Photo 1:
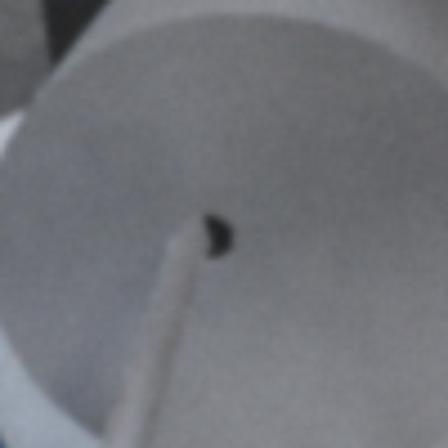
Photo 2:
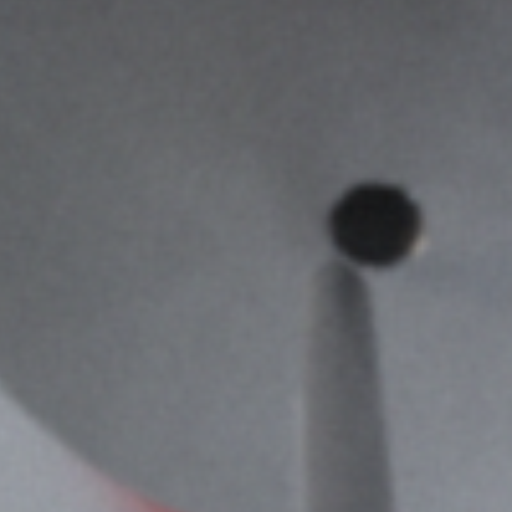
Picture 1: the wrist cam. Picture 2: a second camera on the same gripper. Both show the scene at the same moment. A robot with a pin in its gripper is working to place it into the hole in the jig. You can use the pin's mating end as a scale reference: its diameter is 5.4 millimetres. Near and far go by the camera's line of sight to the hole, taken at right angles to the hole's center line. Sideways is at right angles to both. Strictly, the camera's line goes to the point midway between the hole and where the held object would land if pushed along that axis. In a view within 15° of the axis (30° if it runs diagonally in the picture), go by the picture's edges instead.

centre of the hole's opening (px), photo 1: (208, 239)
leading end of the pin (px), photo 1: (200, 213)
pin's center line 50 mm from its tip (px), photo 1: (131, 430)
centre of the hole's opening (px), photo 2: (376, 227)
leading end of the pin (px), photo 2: (334, 260)
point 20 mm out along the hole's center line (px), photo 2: (389, 321)
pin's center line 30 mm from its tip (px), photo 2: (343, 427)
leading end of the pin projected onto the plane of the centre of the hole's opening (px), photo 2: (334, 260)
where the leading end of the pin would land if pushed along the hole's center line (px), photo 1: (200, 213)
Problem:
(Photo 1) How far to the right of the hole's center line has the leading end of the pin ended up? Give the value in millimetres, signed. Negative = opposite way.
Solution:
-2.4
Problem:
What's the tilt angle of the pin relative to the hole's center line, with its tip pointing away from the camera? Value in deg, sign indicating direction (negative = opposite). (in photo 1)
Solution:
0
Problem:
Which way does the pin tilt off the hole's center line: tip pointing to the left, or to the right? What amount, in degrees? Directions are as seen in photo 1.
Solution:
0°
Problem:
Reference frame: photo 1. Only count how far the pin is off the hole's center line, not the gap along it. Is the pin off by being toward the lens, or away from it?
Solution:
Toward the lens, 3.9 mm.
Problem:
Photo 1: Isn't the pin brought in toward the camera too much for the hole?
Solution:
Yes
